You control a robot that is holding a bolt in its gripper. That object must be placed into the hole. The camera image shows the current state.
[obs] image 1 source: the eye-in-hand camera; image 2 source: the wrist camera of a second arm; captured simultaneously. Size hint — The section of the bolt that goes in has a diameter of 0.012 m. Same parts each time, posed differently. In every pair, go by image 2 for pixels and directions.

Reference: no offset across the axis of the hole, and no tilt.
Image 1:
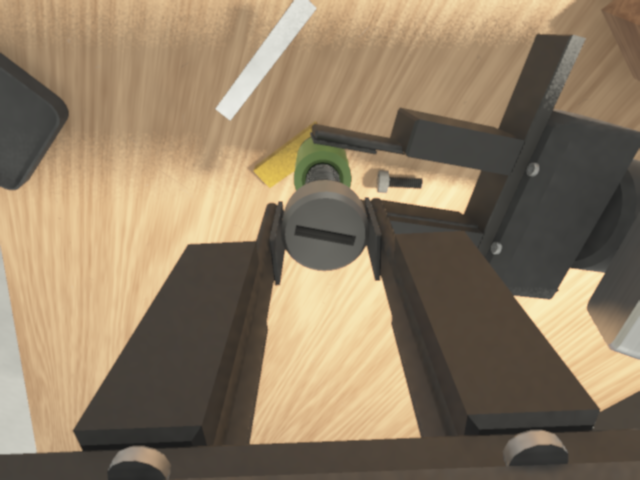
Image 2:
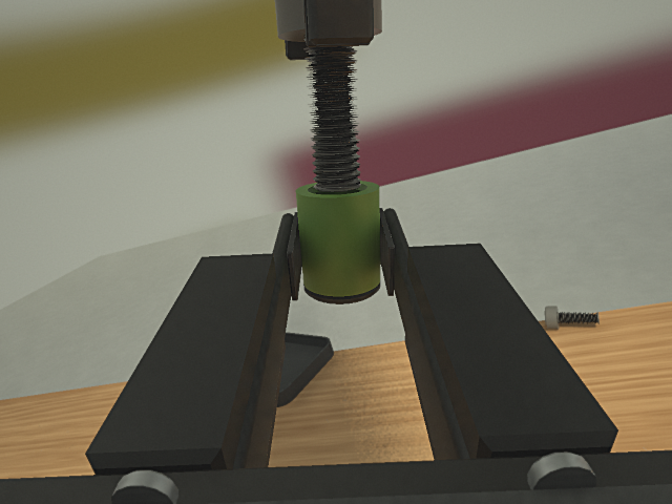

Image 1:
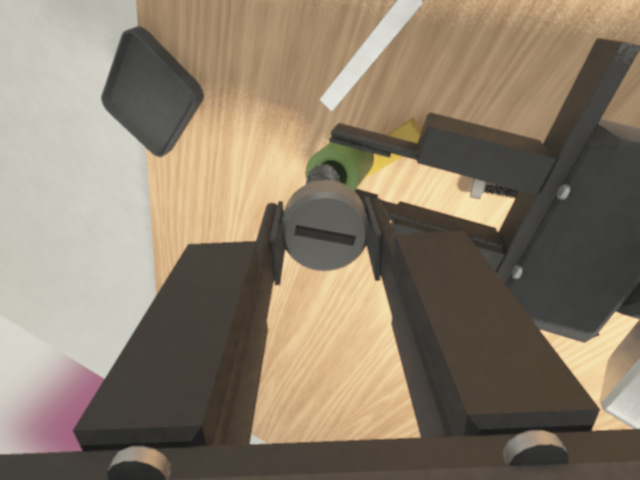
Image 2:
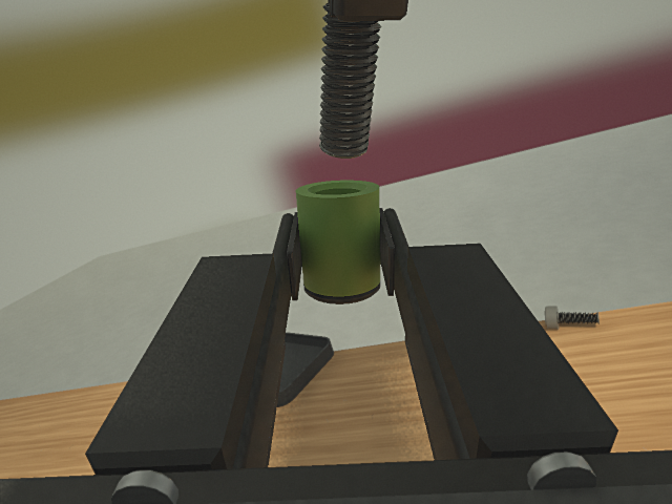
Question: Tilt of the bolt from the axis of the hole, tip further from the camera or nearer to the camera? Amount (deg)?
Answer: 20° further
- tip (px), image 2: (343,147)
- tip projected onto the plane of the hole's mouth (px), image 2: (345,187)
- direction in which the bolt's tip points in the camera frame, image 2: [-0.05, 0.76, 0.64]
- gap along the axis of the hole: 9.7 mm

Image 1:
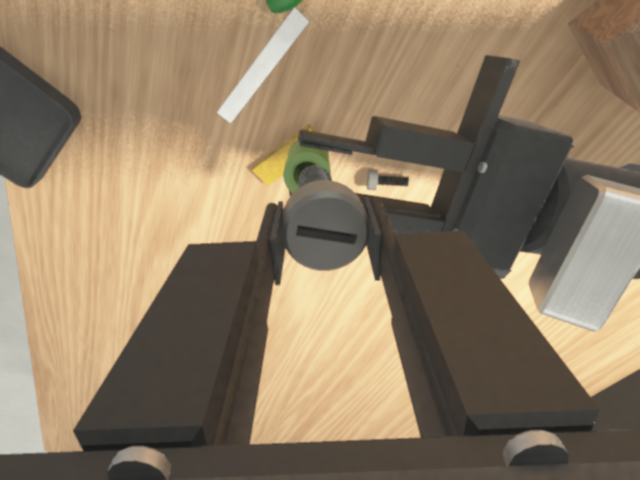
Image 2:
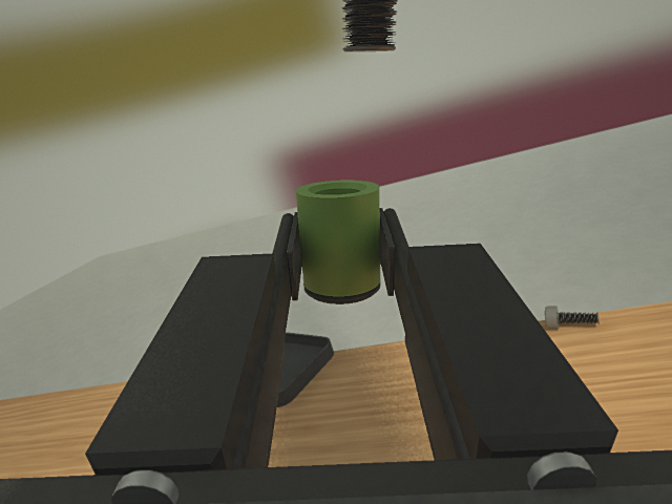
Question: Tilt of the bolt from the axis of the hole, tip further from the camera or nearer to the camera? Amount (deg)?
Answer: 4° further
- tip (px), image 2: (369,51)
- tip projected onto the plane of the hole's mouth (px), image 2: (371,187)
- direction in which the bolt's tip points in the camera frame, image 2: [0.02, 0.91, 0.41]
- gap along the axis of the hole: 30.2 mm

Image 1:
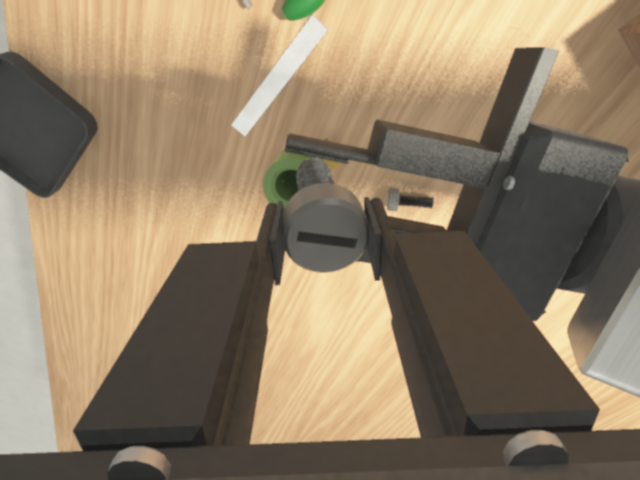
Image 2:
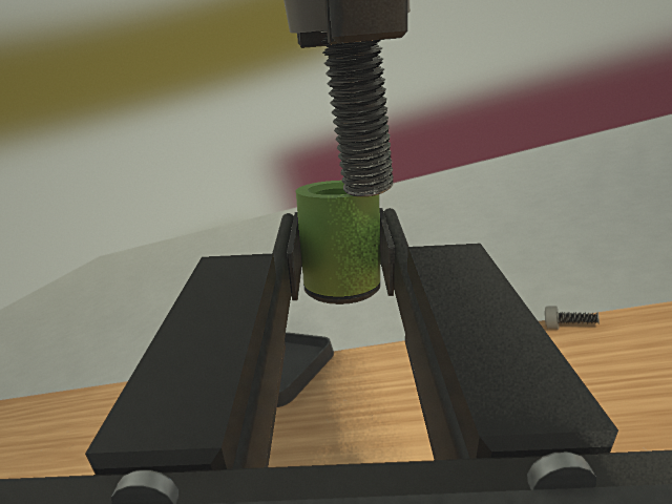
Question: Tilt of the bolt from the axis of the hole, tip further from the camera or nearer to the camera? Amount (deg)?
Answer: 12° further
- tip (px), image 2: (368,186)
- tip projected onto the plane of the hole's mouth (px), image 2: (368,192)
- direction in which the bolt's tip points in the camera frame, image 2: [0.15, 0.84, 0.53]
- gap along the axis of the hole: 1.4 mm
